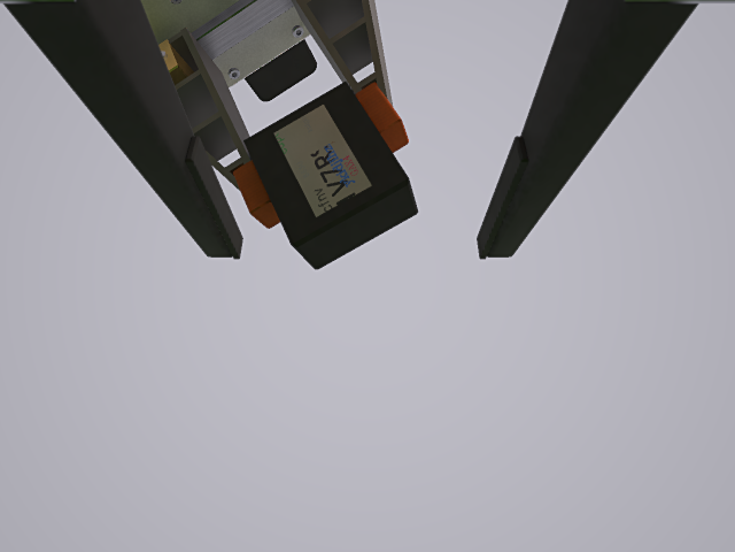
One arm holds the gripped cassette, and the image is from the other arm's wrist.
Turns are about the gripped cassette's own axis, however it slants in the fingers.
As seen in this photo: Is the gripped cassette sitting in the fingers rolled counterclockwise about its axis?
No
